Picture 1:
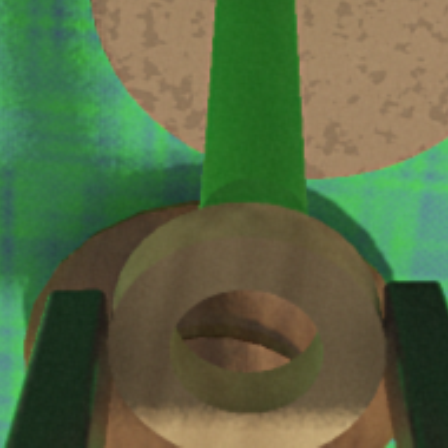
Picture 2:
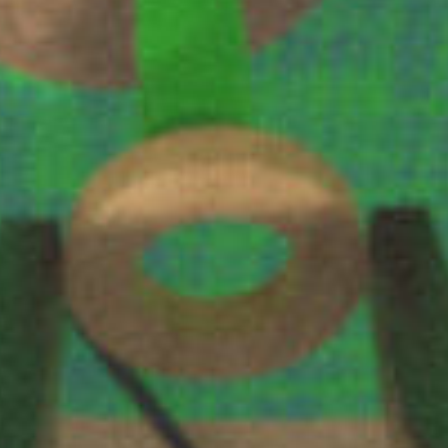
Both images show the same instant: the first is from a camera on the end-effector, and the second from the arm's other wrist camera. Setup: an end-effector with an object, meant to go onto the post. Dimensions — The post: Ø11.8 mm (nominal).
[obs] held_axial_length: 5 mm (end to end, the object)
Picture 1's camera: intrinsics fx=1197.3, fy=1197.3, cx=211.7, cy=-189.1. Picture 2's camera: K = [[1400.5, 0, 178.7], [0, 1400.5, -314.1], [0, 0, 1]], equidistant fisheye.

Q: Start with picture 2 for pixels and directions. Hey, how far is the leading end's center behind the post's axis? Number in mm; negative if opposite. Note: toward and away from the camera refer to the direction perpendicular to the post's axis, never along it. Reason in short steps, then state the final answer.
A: Picture 2: leading end at [214, 240], post at [201, 159]
Picture 1: leading end at [246, 313], post at [253, 224]
Let g be the gap along the axis, d the offset away from picture 2's camera, and s the offset to the right in picture 2
s ≈ 0.6 mm
In picture 2 it looks 7.4 mm out along the axis: 0.62 g + 0.79 d = 7.4
In picture 1 it looks 8.2 mm out along the axis: 0.61 g - 0.79 d + 0.05 s = 8.2
Solving: g = 12.7 mm, d = -0.6 mm
Final answer: -0.6

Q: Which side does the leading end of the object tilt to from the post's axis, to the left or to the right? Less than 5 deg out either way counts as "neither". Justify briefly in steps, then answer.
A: Leading end at [214, 240]
10 mm back along its center line: [220, 318]
If it were straight, that would be at [220, 317]
The difference has a component of 0.3 px to the left
At about 12.13 px/mm, that's 0.3 / 12.13 = 0.0 mm
Its tail end leans asin(0.0 / 10) = 0° that way
Final answer: neither
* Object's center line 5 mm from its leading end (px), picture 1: [246, 351]
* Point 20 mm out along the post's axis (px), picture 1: [252, 366]
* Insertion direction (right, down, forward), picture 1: [0.04, -0.32, 0.95]
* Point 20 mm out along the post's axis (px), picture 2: [211, 301]
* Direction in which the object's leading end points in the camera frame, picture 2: [-0.03, -0.33, 0.94]
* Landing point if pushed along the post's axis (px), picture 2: [207, 155]
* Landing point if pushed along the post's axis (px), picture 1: [248, 228]

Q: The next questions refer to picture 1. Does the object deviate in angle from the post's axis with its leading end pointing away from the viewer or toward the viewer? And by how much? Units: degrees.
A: 0 deg
